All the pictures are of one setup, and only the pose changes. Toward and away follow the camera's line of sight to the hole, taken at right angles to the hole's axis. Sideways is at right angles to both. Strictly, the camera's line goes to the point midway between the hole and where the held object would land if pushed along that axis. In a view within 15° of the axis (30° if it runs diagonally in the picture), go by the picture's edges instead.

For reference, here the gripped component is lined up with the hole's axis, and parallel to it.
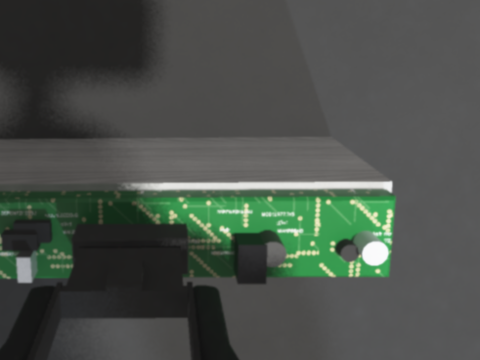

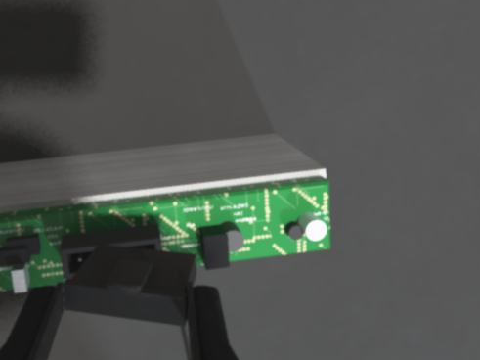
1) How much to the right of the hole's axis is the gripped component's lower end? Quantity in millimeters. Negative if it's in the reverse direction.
+9
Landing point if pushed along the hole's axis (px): [141, 227]
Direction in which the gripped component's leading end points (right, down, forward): [0.23, -0.18, 0.96]

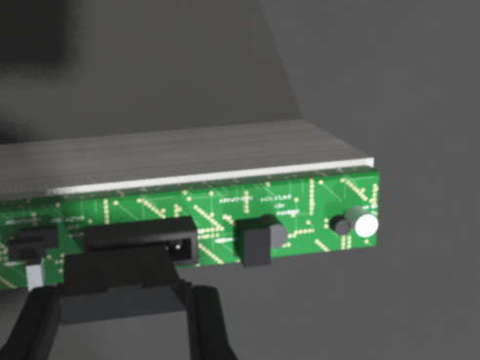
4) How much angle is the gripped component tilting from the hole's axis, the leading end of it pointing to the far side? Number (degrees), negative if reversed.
+2
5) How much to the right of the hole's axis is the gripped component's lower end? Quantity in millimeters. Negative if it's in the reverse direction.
-7
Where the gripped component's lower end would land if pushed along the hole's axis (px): [115, 257]
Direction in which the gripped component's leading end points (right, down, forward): [-0.18, -0.15, 0.97]

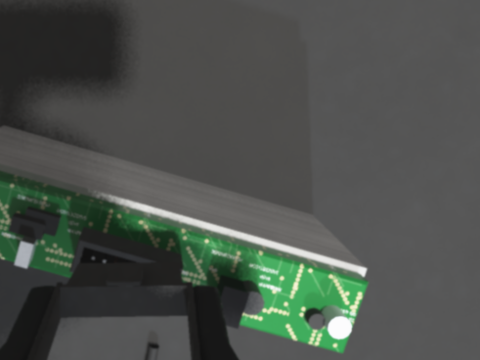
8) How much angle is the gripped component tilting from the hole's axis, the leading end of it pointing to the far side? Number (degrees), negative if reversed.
+9
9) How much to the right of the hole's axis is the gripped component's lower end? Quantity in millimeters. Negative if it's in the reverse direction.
+1
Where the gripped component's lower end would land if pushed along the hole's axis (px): [130, 259]
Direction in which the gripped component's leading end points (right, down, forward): [0.00, 0.06, 1.00]

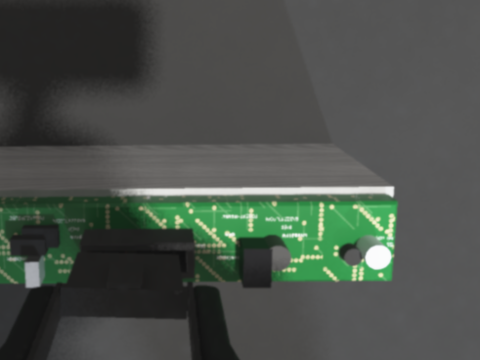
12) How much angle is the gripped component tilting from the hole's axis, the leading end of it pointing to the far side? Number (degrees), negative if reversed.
+4
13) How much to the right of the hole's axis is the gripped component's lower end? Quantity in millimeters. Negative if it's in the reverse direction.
-2
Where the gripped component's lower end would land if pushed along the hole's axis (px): [128, 260]
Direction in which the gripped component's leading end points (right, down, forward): [-0.02, -0.09, 1.00]

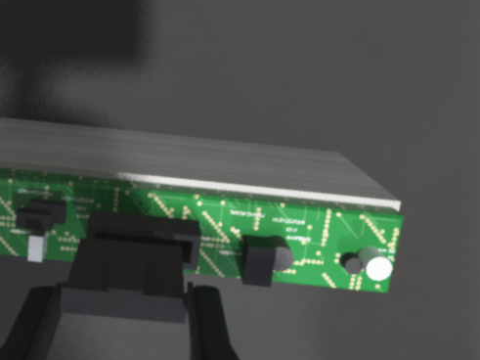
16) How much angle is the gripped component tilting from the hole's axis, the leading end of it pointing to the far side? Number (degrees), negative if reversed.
-6
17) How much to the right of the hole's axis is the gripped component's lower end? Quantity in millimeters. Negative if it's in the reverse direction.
-3
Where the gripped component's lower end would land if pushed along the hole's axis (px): [131, 246]
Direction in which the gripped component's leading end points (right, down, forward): [0.02, -0.29, 0.96]

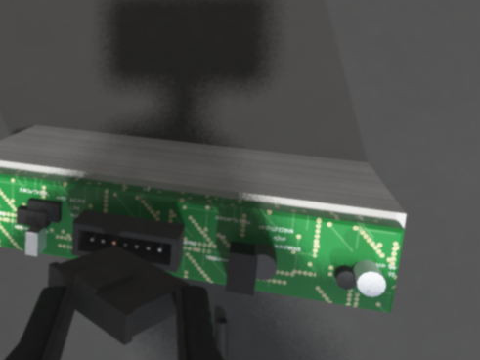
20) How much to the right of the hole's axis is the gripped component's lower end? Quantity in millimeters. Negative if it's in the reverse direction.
+9
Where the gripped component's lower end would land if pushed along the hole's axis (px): [158, 255]
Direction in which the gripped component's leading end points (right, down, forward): [0.70, -0.05, 0.71]

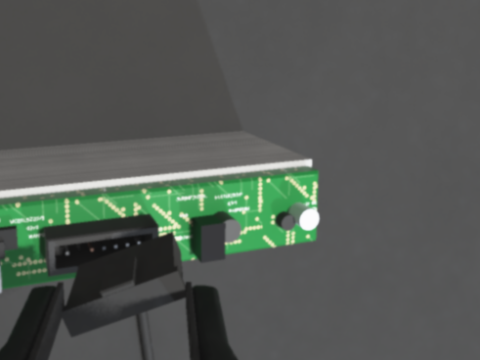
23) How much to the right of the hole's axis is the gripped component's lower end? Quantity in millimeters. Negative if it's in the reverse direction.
+5
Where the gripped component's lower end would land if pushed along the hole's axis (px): [125, 248]
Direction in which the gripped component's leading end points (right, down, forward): [0.01, -0.19, 0.98]
